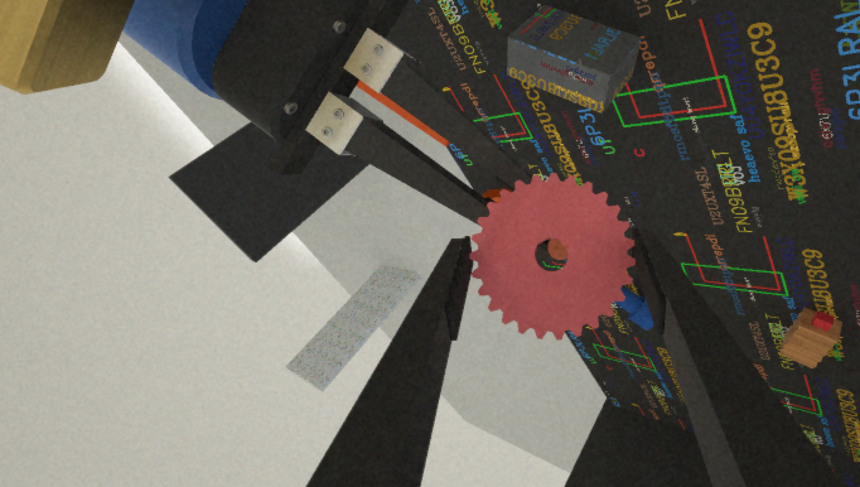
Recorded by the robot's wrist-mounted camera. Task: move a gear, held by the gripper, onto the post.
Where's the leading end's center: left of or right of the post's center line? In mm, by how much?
Left, 0.6 mm
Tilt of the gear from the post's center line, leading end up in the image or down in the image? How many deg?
Down, 10.0 deg
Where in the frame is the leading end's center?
[551, 255]
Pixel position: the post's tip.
[560, 247]
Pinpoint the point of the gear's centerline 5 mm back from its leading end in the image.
[551, 254]
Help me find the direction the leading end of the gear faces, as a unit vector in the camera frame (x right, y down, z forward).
[0.07, 0.16, 0.98]
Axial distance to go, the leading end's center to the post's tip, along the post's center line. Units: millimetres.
Unclear from nearly end-on: probably 2 to 19 mm. A look from the side would settle it.
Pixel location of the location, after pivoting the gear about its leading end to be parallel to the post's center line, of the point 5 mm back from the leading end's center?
[549, 257]
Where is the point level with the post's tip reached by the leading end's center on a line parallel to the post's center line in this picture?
[558, 249]
